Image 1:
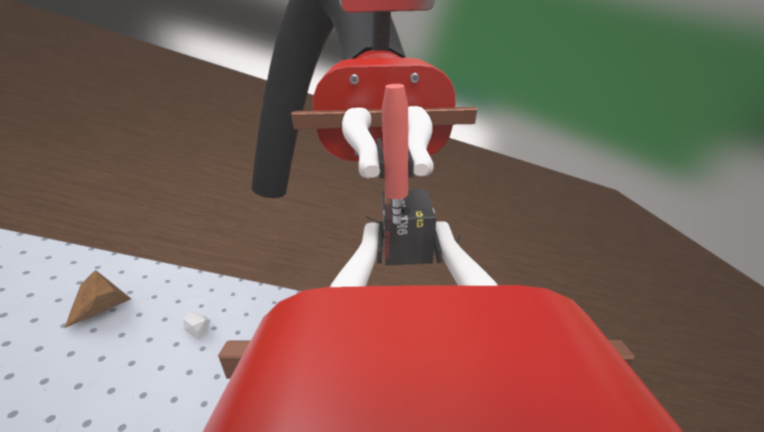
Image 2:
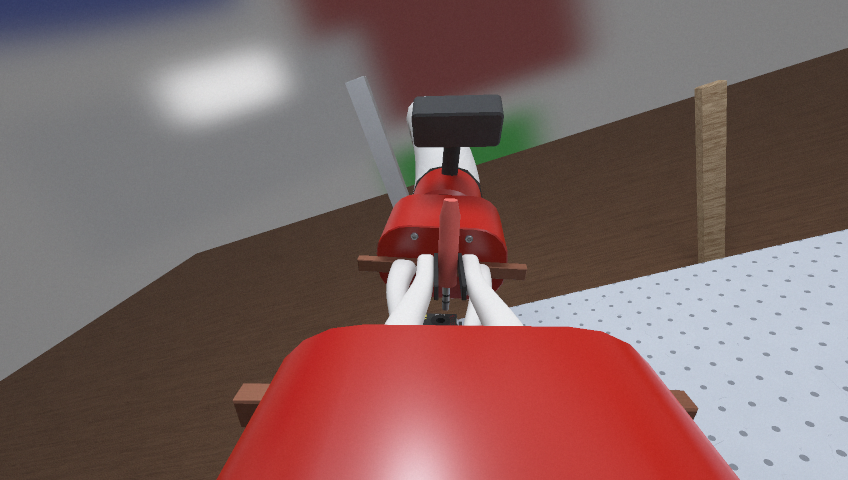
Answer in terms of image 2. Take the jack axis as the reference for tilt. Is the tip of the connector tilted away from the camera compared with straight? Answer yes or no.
no

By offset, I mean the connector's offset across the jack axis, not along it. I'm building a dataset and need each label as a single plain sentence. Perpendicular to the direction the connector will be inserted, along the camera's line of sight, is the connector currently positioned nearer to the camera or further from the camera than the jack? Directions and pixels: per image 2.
It is positioned further from the camera.

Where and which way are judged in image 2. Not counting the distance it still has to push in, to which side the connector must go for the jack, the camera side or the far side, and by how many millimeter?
To the camera side, 8.9 mm.

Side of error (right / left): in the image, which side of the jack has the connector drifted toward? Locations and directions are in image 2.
Right
